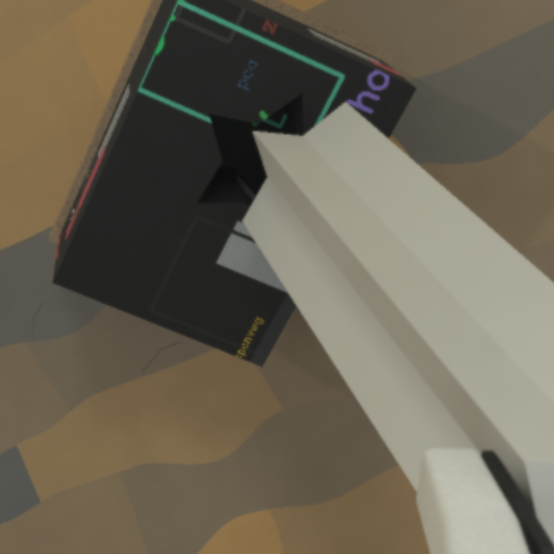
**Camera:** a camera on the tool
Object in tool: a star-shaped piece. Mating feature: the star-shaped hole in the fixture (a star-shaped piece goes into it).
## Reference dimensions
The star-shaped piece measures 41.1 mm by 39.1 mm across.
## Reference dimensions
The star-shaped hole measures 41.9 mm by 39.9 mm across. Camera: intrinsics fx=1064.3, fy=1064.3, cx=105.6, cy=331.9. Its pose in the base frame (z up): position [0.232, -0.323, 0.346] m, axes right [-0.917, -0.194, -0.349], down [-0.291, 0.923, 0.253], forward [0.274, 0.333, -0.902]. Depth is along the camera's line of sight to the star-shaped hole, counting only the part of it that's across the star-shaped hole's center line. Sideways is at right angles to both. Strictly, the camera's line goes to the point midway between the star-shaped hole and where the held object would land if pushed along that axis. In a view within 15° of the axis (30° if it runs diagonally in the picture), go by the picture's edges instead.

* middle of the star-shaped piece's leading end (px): (310, 176)
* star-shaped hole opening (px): (265, 165)
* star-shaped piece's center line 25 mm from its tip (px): (341, 212)
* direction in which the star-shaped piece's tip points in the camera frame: [-0.14, -0.48, 0.87]
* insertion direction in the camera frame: [0.01, -0.42, 0.91]
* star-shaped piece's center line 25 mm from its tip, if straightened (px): (327, 205)
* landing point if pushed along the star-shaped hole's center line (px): (302, 163)

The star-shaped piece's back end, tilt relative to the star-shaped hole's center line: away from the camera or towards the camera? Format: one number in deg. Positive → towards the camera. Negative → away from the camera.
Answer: -8

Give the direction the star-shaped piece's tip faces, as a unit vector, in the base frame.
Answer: [0.50, -0.13, -0.85]

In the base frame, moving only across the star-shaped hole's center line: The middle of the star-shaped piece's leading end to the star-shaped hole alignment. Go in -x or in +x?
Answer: +x

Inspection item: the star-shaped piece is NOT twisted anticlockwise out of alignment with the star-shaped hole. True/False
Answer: False

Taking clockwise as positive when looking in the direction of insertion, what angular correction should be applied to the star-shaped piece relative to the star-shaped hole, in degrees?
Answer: 3°

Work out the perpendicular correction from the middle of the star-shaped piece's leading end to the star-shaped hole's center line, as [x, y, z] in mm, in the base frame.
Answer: [9.4, 2.6, 3.4]

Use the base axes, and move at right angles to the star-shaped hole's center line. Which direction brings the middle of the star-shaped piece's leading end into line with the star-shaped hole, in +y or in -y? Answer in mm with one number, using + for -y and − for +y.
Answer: -2.6

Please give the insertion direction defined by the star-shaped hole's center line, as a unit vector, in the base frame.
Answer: [0.36, -0.09, -0.93]

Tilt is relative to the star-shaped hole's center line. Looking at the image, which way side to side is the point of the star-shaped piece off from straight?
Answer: Left

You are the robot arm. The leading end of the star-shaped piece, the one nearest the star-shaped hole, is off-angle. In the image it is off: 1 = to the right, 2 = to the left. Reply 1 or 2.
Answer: 2

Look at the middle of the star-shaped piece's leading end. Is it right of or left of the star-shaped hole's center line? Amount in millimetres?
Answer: 9.2 mm right

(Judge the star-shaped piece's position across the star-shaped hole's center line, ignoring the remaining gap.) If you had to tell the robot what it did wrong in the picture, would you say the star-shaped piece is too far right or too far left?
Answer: I'd say it's too far right.
